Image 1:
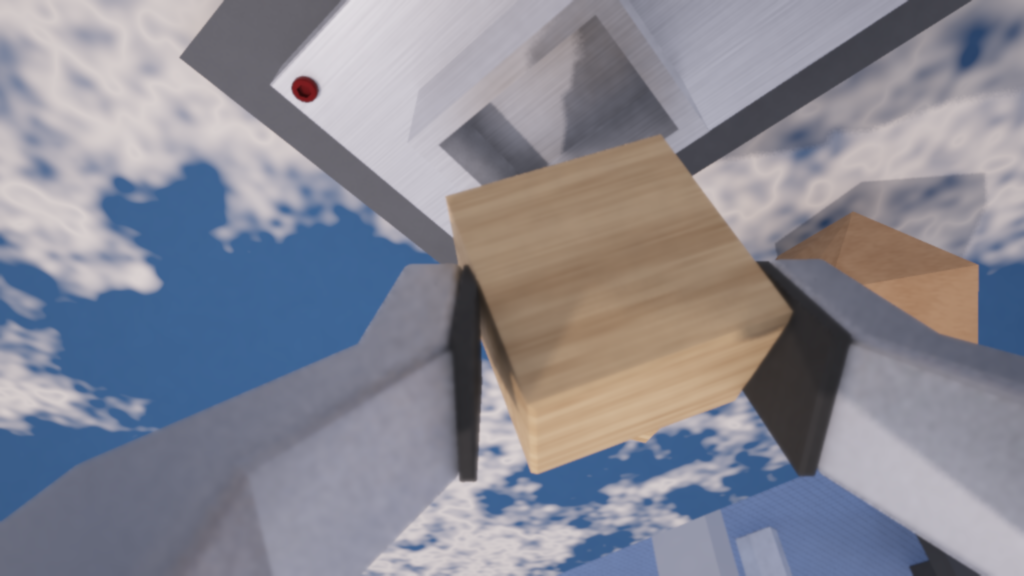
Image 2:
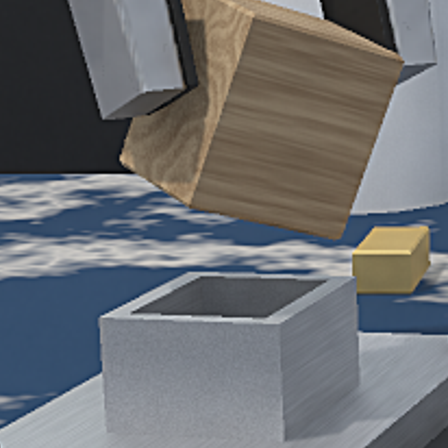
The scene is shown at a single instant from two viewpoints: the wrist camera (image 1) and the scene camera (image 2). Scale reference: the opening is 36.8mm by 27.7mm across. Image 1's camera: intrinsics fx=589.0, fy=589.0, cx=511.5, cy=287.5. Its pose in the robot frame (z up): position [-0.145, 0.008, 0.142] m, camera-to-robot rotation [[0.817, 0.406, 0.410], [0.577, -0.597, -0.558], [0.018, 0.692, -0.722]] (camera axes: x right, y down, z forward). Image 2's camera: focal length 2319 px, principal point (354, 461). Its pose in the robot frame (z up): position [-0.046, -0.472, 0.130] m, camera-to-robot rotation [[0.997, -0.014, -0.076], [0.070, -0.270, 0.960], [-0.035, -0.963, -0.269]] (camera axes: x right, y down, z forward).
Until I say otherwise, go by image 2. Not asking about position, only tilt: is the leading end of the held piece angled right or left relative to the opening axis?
left
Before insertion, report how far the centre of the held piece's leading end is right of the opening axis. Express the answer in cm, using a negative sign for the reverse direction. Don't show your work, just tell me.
0.04
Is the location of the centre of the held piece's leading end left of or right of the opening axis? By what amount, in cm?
0.04 cm right
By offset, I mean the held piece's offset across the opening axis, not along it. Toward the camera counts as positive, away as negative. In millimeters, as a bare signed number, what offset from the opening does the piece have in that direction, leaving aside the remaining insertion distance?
5.1
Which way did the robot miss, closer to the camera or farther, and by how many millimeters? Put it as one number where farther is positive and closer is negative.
-5.1 mm
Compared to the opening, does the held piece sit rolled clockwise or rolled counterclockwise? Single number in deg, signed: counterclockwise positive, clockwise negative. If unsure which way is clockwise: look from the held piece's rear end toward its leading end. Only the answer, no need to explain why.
-35.9
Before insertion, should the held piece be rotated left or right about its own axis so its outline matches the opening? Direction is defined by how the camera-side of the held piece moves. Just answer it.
right
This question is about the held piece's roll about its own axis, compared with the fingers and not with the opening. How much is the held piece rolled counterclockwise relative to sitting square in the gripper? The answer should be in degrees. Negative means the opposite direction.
2.7
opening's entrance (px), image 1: (557, 137)
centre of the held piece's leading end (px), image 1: (553, 217)
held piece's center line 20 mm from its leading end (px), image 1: (600, 308)
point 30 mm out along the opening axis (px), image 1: (572, 235)
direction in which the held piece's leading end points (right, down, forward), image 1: [-0.33, -0.77, 0.54]
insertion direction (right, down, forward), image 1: [-0.02, -0.69, 0.72]
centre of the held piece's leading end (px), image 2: (229, 202)
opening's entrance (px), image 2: (231, 296)
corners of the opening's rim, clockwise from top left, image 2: (128, 313), (201, 276), (329, 279), (265, 318)
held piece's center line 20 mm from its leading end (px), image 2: (263, 103)
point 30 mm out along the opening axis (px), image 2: (224, 141)
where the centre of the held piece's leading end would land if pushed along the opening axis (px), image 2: (234, 301)
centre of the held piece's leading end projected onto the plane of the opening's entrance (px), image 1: (546, 158)
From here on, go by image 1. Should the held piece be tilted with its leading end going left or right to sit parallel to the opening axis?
right
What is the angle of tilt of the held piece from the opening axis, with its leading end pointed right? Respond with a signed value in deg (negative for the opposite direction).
-16.5
